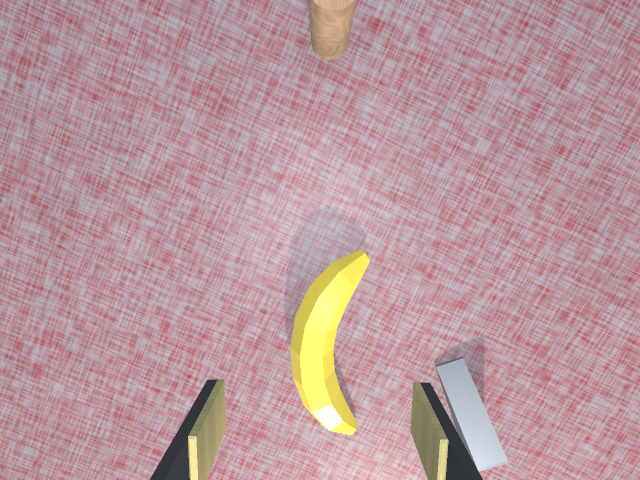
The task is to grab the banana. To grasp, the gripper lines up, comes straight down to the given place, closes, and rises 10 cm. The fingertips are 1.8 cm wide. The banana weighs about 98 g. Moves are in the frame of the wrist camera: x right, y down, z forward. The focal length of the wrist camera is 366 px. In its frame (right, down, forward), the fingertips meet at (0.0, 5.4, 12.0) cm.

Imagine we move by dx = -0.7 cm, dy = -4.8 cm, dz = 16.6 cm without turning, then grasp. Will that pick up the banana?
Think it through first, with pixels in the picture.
Open fingertips: (270, 247) and (348, 248)
Their height above the table: 1.3 cm
Way in: a finger hits the banana at (355, 260).
Answer: No.

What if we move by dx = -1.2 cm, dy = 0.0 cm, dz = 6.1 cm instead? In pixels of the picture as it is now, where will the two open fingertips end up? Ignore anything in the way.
(233, 348) and (357, 350)

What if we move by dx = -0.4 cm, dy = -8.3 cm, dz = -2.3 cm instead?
(187, 129) and (418, 132)

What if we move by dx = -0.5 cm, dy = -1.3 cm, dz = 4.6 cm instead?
(239, 330) and (374, 332)

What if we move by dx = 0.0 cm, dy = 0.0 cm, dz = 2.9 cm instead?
(244, 371) and (393, 373)
